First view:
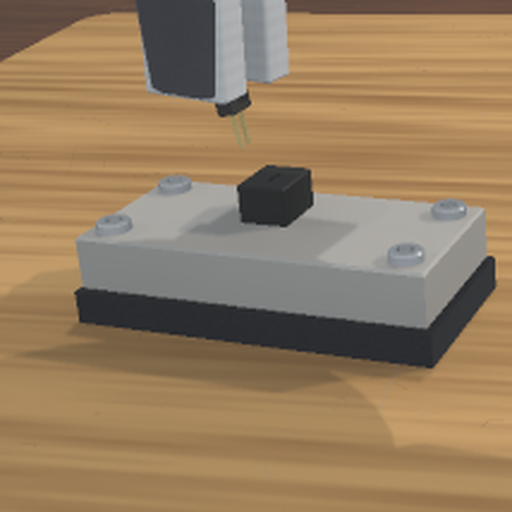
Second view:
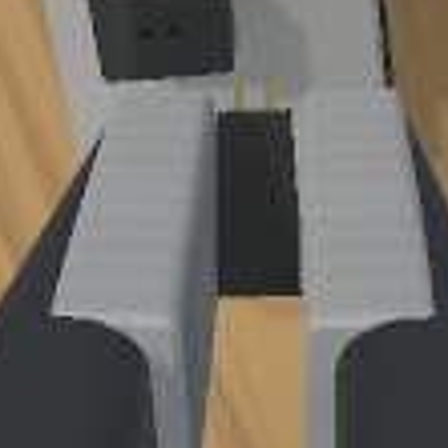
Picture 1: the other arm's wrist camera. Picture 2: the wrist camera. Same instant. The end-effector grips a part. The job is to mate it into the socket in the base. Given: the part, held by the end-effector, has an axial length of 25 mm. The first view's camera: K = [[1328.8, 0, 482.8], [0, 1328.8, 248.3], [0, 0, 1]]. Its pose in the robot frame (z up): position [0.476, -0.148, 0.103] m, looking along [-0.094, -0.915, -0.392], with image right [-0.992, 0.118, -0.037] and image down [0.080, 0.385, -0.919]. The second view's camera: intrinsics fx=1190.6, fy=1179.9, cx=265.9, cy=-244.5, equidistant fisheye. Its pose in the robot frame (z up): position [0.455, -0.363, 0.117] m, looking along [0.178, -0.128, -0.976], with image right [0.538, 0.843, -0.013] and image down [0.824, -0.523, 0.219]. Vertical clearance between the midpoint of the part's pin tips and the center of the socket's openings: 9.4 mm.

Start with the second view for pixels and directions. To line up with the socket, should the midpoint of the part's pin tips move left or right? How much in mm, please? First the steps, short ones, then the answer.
Tip at (252, 74), socket at (160, 33)
Gap along the axis ≈ 9.4 mm
Pushed straight in, it lands at (255, 28)
Its miss has a component of 93.6 px right
Scale that way ≈ 10.59 px/mm
Offset = 93.6 / 10.59 = 8.8 mm
Final answer: 8.8 mm left
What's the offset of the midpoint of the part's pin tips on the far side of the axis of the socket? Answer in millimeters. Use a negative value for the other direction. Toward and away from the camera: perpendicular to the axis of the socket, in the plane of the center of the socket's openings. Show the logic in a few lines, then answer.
The second view: tip at (252, 74), socket at (160, 33)
The first view: tip at (245, 145), socket at (274, 176)
Let g be the gap along the axis, d the offset away from the second view's camera, and s the offset to the right in the second view
s ≈ 8.8 mm
In the second view it looks 1.8 mm out along the axis: 0.45 g + 0.89 d - 0.08 s = 1.8
In the first view it looks 6.4 mm out along the axis: 0.94 g + 0.23 d - 0.24 s = 6.4
Solving: g = 9.5 mm, d = -2.0 mm
Final answer: -2.0
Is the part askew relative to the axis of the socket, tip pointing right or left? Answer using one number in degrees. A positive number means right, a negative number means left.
-4
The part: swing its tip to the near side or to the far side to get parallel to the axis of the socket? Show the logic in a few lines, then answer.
Tip at (252, 74)
20 mm back along its center line: (258, 236)
If it were straight, that would be at (246, 201)
The difference has a component of 36.1 px to the far side
At about 10.9 px/mm, that's 36.1 / 10.9 = 3.3 mm
Its back end leans asin(3.3 / 20) = 9° that way, so its tip points to the near side
Final answer: far side
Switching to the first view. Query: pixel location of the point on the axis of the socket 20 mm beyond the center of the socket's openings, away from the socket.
(263, 78)
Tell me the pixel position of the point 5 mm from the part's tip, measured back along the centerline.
(238, 120)
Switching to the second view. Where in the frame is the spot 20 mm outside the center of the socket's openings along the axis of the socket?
(136, 141)
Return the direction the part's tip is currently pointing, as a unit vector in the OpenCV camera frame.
[-0.03, -0.38, 0.92]
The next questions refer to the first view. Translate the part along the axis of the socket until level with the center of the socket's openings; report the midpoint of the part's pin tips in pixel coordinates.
(250, 192)
